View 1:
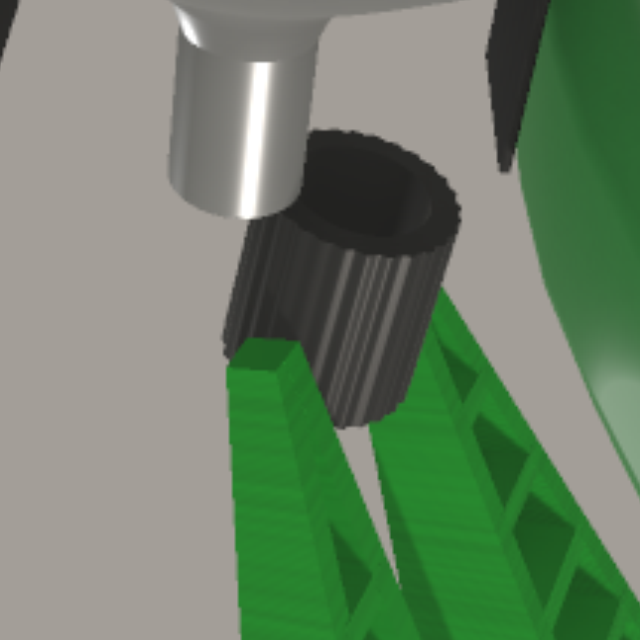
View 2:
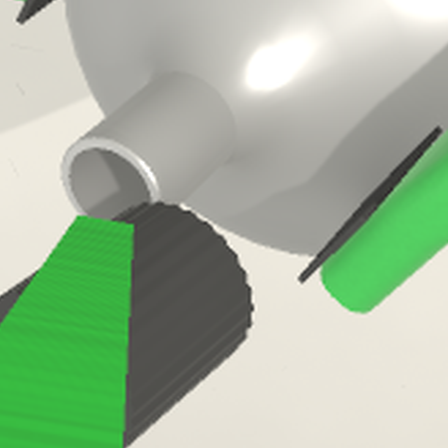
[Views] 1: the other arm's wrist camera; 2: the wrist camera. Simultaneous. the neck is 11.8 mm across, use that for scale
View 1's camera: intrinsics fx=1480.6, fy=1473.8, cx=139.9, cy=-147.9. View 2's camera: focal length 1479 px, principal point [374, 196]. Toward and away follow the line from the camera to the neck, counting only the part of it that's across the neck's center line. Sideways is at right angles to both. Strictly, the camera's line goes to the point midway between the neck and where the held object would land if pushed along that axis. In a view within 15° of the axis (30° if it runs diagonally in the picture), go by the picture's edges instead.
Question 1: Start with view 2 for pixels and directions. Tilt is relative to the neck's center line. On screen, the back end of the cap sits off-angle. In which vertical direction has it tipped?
Up
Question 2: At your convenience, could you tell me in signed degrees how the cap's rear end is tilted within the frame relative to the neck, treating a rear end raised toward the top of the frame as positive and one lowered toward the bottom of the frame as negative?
+6°
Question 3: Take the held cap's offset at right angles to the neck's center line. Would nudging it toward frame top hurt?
No
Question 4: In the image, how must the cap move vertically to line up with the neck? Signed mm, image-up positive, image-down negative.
+11.4 mm
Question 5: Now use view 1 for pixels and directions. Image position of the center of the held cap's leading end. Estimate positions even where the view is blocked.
[361, 189]
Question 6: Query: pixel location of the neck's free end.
[234, 178]
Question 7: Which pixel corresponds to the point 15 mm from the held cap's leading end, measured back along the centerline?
[325, 317]
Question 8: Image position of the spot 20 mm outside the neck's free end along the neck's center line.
[217, 352]
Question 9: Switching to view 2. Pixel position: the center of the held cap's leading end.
[178, 282]
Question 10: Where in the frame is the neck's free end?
[109, 190]
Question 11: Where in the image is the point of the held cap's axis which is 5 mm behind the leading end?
[148, 305]
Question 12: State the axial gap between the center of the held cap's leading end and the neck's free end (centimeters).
0.11 cm
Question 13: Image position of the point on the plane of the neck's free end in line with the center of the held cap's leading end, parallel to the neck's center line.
[183, 276]
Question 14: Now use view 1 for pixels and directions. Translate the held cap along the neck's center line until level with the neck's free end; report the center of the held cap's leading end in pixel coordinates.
[362, 179]
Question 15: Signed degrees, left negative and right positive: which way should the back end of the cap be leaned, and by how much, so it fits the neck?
+6°
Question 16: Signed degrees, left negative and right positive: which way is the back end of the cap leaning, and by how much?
-6°
